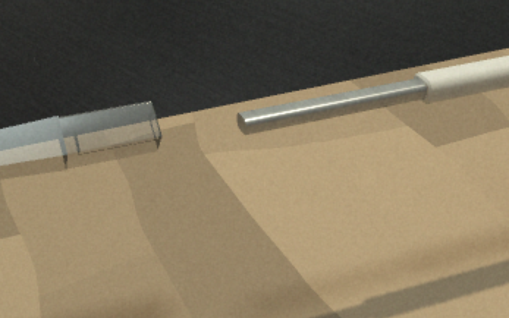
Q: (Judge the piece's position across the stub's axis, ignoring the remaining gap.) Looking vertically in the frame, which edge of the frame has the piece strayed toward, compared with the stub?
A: The top edge

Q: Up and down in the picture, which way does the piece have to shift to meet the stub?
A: Down

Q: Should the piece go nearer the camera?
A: Yes

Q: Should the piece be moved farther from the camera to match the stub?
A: No

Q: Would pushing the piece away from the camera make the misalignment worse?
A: Yes
